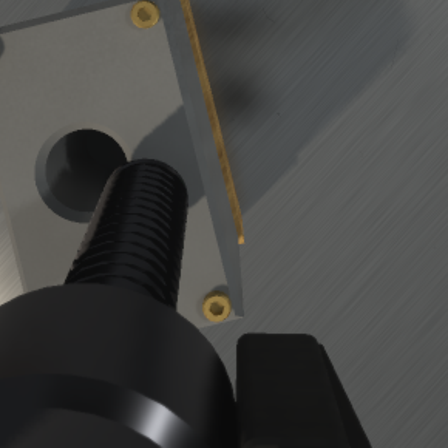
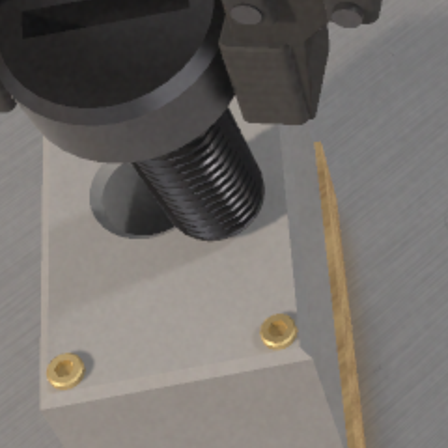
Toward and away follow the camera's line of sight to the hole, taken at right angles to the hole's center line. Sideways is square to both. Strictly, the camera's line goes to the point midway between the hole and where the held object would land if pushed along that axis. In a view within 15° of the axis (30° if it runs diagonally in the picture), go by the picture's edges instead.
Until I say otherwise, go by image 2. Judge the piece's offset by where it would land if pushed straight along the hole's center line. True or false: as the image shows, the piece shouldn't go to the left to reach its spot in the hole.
False
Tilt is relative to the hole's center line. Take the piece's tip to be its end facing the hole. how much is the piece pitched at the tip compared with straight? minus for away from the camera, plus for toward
-9°
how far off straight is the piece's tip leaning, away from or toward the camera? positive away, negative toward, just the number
+9°
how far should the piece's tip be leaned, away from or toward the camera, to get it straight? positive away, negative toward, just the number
-9°
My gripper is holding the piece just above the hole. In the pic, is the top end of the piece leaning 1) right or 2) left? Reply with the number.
2
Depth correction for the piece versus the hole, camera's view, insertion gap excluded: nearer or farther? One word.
farther
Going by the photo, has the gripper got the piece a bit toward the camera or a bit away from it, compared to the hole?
A bit toward the camera, 11 mm.
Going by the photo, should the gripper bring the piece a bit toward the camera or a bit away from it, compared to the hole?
A bit away from the camera, 11 mm.
